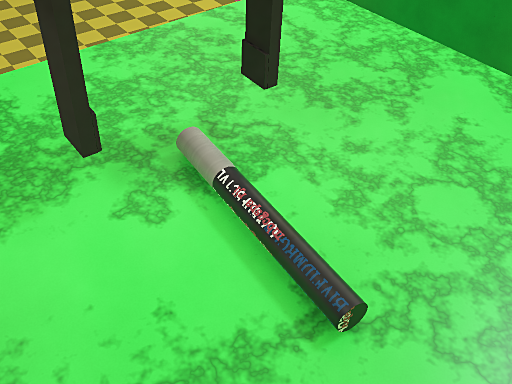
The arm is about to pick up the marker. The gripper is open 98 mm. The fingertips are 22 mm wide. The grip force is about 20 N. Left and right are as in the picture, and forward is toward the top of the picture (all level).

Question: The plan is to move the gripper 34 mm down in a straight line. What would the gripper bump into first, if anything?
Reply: The table
